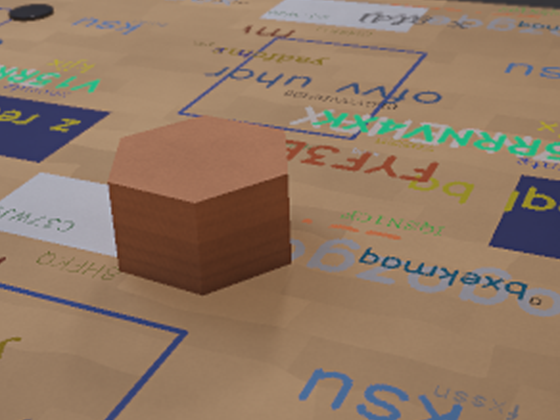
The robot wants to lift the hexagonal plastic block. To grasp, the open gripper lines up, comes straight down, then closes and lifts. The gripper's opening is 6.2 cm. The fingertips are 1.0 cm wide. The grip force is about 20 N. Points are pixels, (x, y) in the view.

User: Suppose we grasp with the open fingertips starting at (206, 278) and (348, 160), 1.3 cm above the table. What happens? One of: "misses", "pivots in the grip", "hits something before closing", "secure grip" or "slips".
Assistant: slips
